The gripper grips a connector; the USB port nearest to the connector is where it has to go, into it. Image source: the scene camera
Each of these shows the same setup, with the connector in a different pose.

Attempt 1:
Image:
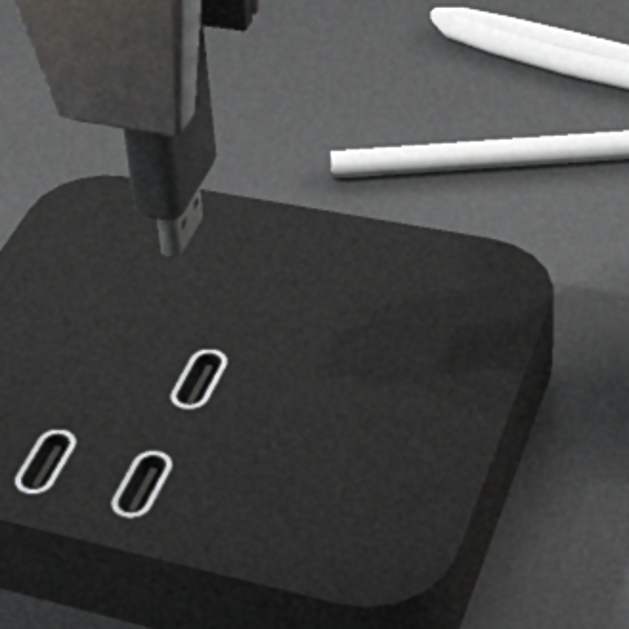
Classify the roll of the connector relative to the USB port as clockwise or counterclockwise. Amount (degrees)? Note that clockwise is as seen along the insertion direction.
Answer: 0°
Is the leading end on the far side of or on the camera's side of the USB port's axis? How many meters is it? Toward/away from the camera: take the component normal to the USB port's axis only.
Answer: 0.0000 m
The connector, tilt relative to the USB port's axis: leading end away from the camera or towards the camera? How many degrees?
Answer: 0°
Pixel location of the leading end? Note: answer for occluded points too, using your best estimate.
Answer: [182, 234]

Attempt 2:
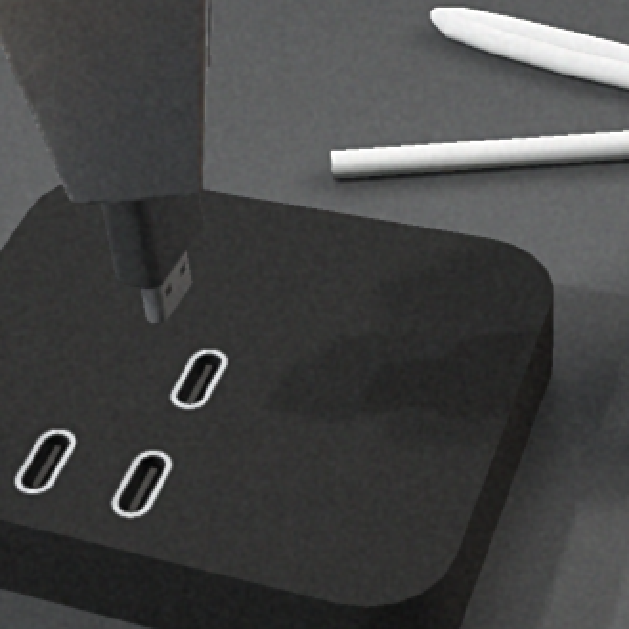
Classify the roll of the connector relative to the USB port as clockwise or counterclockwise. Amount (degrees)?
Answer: 4° clockwise
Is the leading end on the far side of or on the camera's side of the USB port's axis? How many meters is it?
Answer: 0.0047 m to the camera's side
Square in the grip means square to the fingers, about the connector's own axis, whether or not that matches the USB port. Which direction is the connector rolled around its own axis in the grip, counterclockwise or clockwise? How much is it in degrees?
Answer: 22° clockwise
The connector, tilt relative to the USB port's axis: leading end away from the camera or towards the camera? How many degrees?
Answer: 1° towards
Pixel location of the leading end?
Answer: [169, 301]

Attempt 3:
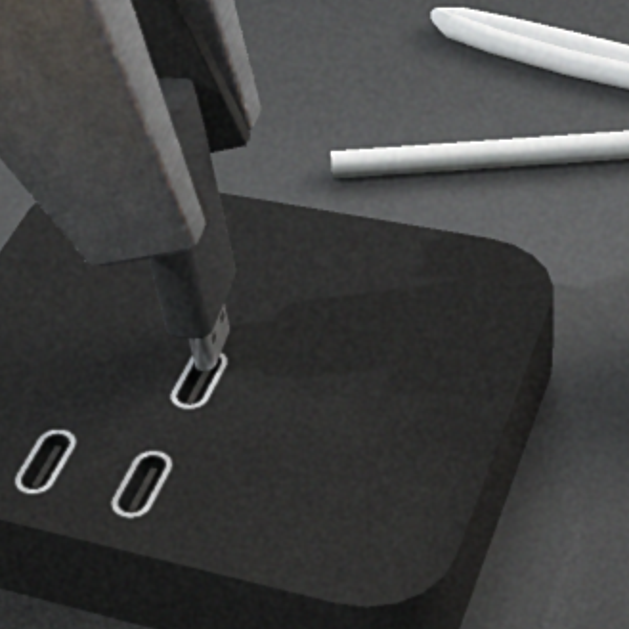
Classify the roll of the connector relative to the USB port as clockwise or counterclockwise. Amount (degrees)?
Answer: 5° counterclockwise
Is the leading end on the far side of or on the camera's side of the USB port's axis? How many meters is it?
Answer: 0.0047 m to the far side
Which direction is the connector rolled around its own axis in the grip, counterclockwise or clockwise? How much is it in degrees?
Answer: 0°
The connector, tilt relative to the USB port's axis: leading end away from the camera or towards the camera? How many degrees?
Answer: 1° towards
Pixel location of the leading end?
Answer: [212, 348]

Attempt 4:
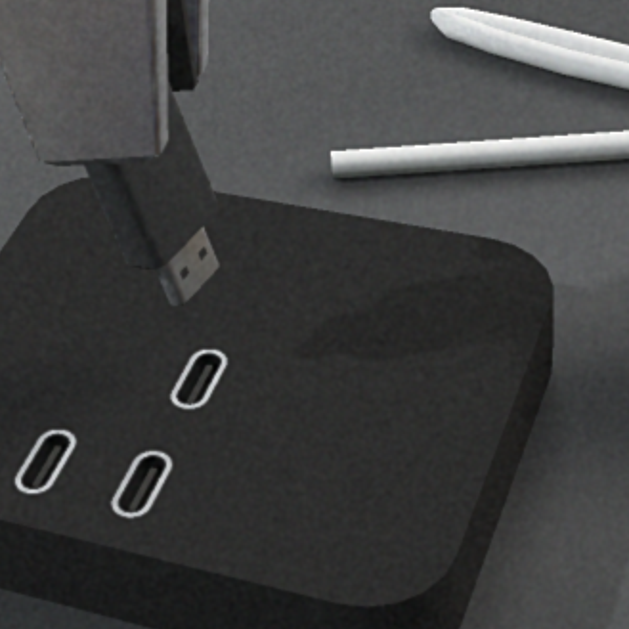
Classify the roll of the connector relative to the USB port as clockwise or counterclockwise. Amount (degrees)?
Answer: 14° clockwise
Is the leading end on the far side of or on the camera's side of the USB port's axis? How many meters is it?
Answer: 0.0046 m to the far side
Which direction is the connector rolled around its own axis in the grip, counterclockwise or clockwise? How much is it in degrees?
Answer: 28° clockwise
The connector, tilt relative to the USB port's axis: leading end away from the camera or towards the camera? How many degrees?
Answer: 8° towards
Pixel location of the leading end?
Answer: [195, 285]
